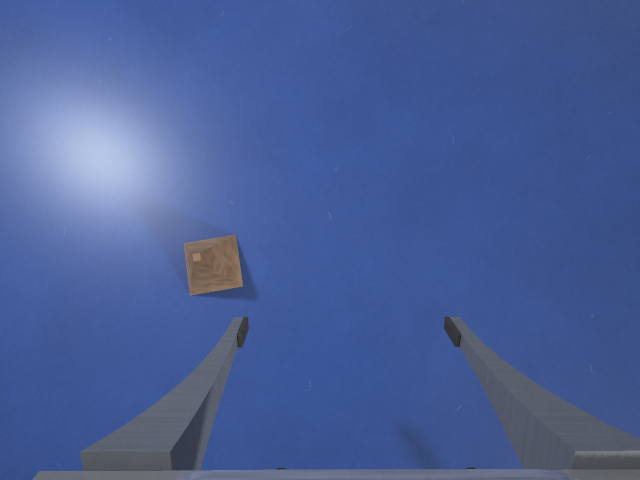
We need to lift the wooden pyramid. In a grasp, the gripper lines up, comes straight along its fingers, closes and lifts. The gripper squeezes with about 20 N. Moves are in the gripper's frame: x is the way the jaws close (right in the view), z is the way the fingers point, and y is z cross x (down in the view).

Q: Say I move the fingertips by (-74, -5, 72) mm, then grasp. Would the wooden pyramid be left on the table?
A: No.

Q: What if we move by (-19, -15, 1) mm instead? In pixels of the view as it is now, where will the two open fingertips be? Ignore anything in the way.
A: (196, 284) and (394, 283)

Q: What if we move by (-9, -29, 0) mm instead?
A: (220, 249) and (425, 249)
